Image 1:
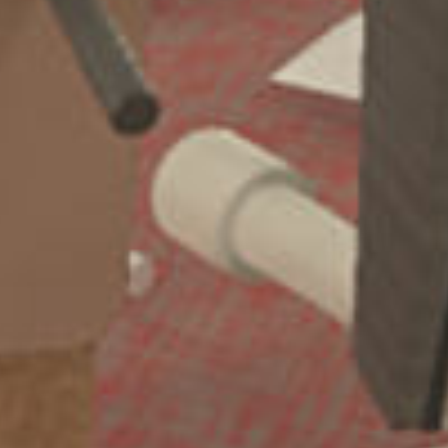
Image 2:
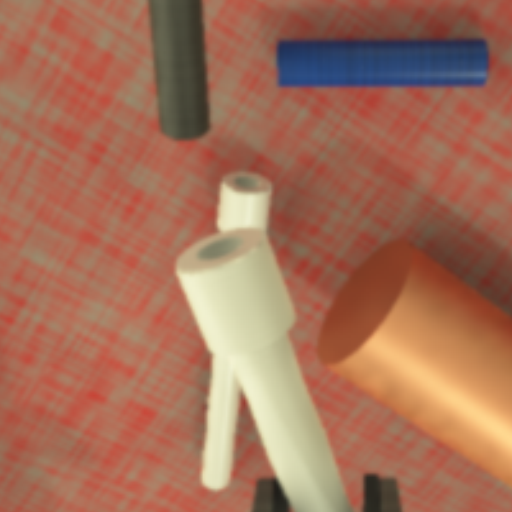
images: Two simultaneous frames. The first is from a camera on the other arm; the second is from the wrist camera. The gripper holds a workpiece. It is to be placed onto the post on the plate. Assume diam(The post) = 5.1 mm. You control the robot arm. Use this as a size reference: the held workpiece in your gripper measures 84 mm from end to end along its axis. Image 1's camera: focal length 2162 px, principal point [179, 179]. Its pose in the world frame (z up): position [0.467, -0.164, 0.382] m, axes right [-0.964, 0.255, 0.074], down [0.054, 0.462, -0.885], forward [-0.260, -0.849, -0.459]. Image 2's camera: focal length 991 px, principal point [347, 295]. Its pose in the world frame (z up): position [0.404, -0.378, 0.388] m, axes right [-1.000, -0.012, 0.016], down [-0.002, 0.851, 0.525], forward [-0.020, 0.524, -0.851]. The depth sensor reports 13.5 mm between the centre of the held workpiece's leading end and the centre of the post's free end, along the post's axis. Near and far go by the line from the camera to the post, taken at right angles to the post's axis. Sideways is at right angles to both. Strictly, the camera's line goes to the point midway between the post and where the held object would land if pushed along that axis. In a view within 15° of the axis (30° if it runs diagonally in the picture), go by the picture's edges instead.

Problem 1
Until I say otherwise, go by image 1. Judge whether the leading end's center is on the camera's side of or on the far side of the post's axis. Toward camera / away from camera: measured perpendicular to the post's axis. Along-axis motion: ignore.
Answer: far side

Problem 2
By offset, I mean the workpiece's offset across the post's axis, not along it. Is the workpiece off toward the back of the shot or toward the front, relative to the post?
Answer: Toward the back

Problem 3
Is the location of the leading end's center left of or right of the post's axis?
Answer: right

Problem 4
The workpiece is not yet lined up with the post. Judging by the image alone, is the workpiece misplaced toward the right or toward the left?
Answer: Toward the right
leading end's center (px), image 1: [200, 184]
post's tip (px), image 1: [135, 115]
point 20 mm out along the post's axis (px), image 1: [191, 218]
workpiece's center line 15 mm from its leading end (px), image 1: [300, 244]
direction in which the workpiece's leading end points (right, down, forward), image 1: [-0.54, -0.33, 0.77]
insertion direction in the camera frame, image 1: [-0.25, -0.46, 0.85]
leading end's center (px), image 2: [219, 248]
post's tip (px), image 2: [185, 133]
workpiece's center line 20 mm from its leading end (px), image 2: [278, 398]
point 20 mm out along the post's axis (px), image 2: [198, 300]
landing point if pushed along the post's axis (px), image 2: [212, 132]
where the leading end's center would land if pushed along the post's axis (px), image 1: [162, 117]

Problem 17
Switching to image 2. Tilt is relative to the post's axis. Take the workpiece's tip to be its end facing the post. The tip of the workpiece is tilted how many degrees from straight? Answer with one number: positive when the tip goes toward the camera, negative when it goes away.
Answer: -8°
